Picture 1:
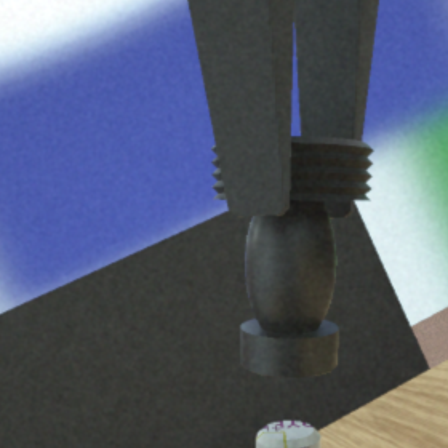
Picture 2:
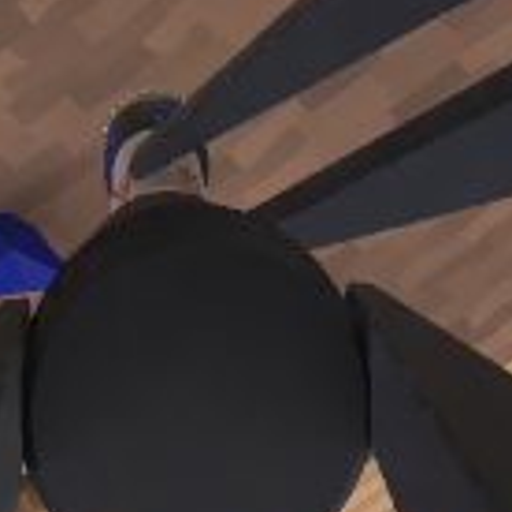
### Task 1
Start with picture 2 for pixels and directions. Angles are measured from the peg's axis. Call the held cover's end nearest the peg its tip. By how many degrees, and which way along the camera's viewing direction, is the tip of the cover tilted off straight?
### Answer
3° away from the camera
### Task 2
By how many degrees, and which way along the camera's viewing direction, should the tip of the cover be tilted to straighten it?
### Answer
3° toward the camera
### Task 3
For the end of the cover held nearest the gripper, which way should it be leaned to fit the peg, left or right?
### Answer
left
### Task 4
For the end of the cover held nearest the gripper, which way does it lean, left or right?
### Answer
right
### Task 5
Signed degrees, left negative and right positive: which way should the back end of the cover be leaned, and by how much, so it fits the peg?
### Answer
-2°
